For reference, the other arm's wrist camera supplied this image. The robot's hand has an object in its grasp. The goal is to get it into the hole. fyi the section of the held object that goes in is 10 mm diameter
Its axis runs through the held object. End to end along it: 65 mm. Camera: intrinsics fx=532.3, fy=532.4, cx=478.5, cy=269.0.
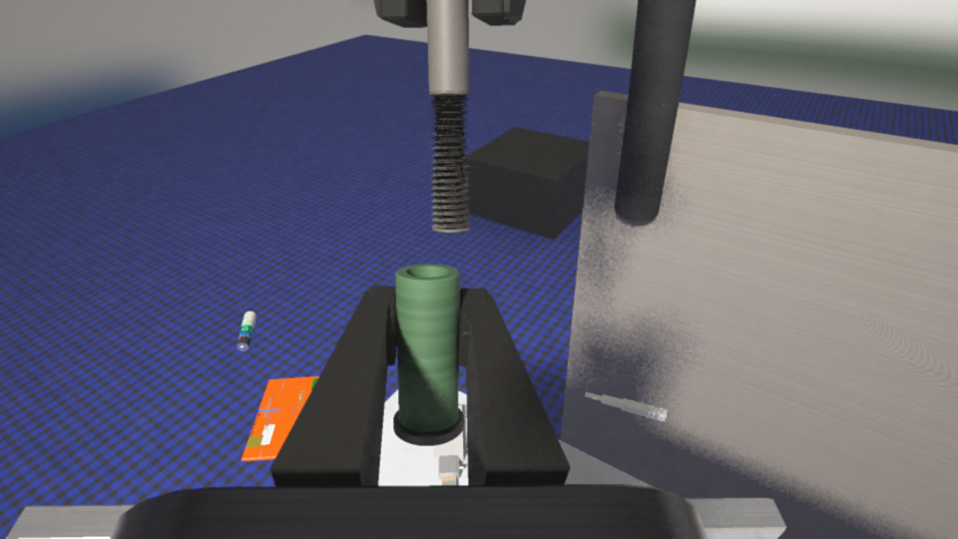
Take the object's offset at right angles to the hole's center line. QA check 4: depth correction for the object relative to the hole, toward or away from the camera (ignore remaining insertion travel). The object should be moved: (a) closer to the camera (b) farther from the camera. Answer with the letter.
a
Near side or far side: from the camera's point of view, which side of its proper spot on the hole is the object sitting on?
Far side
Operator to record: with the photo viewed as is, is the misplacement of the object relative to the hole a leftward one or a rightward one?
Rightward
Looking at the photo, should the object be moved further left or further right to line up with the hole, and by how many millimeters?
Further left, 6 mm
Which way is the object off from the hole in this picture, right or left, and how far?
Right, 6 mm
